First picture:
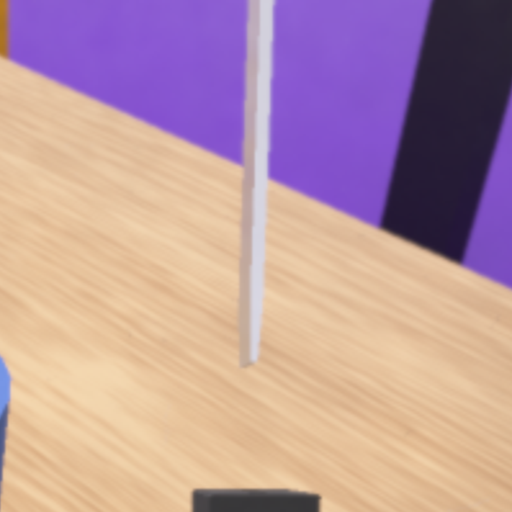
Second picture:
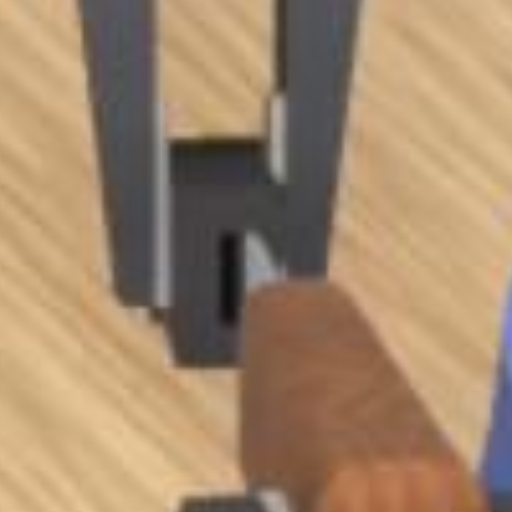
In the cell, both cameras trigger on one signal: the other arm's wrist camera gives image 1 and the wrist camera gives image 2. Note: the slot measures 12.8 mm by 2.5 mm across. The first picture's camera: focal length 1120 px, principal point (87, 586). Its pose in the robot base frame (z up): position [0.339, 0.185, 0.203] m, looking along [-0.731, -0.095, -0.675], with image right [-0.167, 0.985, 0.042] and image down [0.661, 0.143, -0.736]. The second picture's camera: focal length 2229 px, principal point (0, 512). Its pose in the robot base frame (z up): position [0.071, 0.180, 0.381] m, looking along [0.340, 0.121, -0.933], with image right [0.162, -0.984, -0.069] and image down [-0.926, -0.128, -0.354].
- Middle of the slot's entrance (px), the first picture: (251, 491)
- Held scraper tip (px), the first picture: (248, 365)
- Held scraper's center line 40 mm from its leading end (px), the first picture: (258, 62)
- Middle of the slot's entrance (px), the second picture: (229, 278)
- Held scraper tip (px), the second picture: (249, 278)
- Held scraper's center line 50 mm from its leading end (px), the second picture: (282, 354)
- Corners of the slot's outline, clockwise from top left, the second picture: (220, 231), (238, 231), (238, 324), (219, 325)
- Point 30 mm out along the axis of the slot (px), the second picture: (248, 317)
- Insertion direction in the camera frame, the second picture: [0.02, -0.26, 0.96]
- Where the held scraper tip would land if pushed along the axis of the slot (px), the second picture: (238, 257)
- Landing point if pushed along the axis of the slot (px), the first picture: (246, 491)

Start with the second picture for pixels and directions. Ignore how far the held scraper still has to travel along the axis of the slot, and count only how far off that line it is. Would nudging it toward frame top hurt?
Yes

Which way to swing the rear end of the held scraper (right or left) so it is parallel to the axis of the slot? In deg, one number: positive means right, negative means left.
1.0

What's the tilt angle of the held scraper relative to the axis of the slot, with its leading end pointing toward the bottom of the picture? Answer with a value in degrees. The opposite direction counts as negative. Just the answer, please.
-0.1

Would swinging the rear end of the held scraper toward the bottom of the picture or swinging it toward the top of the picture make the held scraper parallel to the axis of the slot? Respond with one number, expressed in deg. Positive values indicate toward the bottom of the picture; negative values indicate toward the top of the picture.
-0.1
